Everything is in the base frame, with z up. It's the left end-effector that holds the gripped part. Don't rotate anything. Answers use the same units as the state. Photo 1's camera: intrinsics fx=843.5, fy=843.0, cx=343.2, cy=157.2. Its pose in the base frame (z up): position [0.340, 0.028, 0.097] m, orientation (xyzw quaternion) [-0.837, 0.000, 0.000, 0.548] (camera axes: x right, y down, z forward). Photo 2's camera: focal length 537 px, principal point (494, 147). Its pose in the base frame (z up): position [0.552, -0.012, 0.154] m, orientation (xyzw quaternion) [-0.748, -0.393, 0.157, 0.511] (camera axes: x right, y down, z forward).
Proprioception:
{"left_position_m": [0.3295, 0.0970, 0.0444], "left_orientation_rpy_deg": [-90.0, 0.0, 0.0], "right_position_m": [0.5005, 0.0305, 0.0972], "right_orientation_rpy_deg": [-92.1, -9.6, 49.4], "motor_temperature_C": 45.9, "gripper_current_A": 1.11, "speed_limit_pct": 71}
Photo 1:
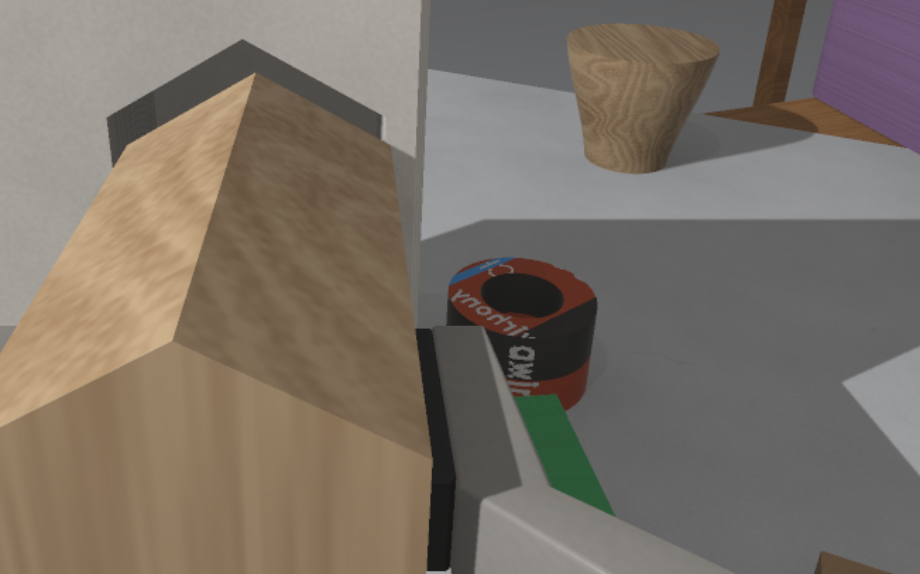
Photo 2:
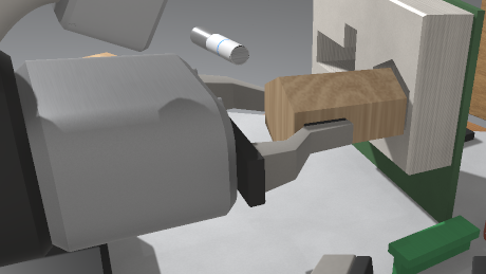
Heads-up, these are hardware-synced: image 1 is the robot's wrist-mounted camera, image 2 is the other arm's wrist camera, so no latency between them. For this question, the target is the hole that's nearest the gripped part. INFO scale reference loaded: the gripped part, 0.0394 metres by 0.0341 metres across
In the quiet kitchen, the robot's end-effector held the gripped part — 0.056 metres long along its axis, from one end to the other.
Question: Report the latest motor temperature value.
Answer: 45.9 C
